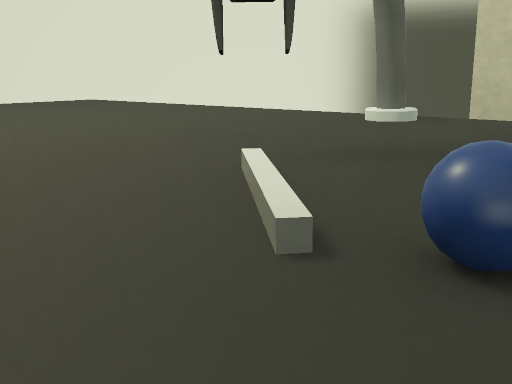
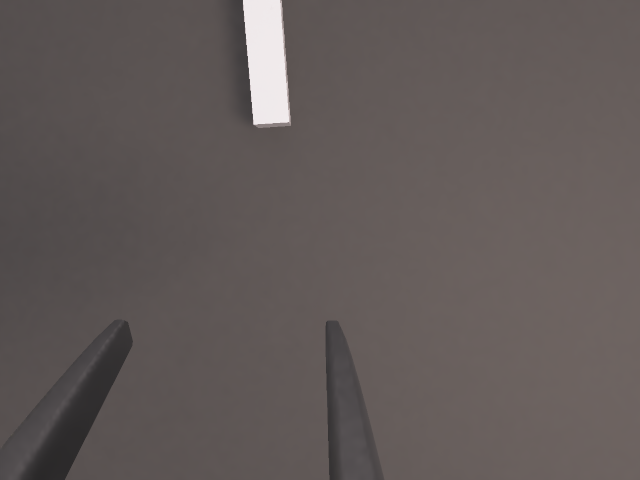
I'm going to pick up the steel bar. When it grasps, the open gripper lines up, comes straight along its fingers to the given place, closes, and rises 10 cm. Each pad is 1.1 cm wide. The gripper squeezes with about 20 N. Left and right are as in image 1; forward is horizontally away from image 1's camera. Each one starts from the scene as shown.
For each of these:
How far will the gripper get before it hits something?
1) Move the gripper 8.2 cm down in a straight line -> All the way
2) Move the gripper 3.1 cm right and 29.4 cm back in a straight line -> All the way
